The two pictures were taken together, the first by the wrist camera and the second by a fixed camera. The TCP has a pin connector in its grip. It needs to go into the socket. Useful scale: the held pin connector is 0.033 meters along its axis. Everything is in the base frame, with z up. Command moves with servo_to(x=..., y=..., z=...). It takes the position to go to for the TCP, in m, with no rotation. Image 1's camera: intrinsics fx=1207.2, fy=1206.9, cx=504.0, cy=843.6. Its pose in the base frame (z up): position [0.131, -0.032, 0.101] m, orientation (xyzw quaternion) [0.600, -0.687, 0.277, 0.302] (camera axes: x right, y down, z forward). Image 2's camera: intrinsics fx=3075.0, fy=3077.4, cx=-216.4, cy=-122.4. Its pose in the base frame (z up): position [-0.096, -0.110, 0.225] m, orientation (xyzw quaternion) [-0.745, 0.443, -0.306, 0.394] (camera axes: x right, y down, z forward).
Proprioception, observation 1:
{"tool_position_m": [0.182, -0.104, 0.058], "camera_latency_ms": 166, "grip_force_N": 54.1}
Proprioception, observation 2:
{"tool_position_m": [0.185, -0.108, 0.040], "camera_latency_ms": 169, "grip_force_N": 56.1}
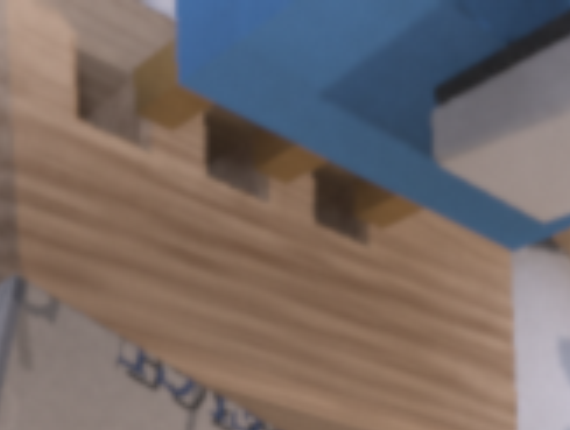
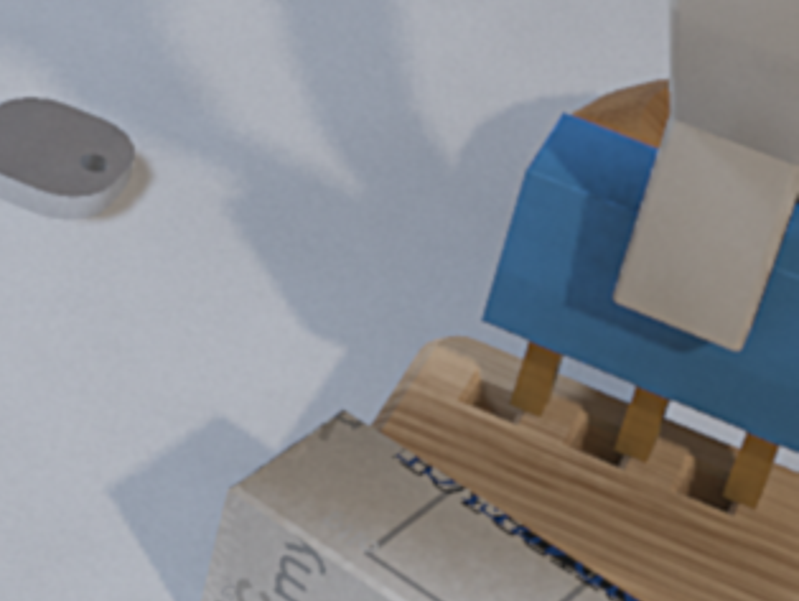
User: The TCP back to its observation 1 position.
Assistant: servo_to(x=0.182, y=-0.104, z=0.058)
